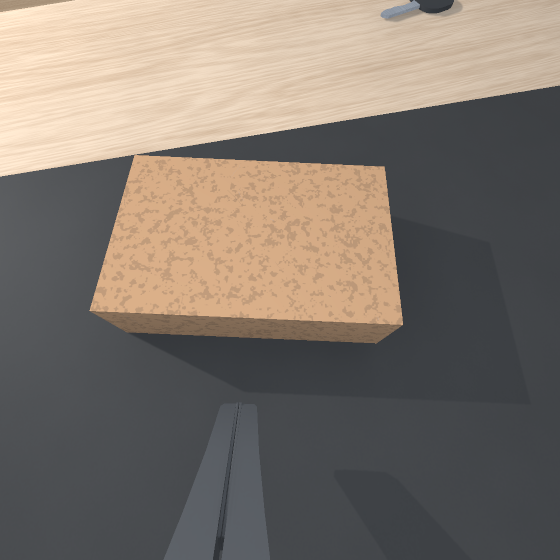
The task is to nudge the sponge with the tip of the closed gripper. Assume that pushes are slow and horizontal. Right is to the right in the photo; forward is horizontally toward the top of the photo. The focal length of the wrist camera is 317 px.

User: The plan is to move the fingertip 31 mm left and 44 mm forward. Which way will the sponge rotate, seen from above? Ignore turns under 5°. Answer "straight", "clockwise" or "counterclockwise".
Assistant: clockwise

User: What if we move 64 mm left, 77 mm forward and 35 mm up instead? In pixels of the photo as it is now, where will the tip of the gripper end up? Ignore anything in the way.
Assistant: (21, 122)

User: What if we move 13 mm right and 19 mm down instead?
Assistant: (281, 410)

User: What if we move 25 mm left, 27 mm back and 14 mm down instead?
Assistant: (159, 502)

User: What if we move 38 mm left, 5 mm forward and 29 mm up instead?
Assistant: (61, 384)
